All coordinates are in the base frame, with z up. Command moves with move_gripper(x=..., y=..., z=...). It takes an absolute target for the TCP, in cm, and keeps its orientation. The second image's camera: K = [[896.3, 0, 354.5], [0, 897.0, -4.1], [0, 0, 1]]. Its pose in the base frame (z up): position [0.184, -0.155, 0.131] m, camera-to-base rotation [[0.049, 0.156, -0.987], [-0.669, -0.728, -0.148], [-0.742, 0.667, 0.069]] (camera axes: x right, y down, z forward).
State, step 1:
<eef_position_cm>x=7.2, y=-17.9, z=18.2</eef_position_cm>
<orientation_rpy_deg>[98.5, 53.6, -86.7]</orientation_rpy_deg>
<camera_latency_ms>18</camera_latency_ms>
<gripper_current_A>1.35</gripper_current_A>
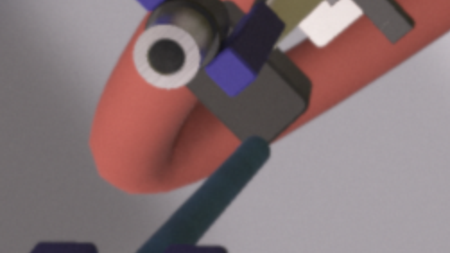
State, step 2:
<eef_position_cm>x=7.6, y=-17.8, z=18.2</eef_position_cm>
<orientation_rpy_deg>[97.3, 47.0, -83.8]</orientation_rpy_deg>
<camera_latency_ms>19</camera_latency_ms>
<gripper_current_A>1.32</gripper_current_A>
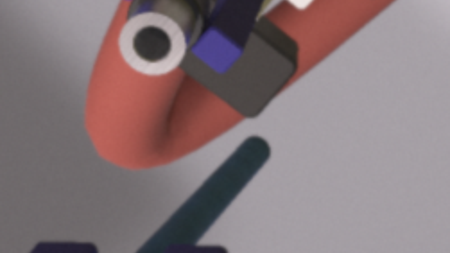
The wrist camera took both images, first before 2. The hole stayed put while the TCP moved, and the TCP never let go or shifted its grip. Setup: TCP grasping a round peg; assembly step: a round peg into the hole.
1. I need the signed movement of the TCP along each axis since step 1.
x=0.4, y=0.1, z=0.0

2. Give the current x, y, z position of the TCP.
x=7.6, y=-17.8, z=18.2
